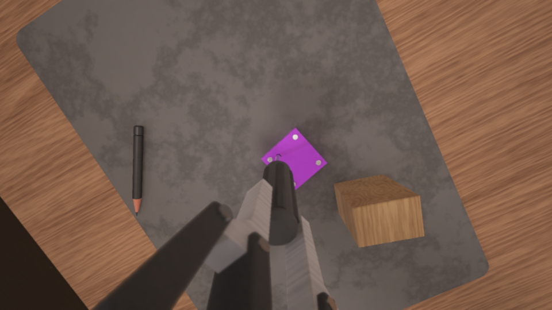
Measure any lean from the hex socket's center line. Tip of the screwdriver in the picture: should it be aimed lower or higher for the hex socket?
lower
